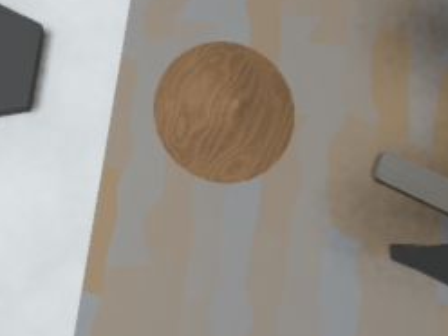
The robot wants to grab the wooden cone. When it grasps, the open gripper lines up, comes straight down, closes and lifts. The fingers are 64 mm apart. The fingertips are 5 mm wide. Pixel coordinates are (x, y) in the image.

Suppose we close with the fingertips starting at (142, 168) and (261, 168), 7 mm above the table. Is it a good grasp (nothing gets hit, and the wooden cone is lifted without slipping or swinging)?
No
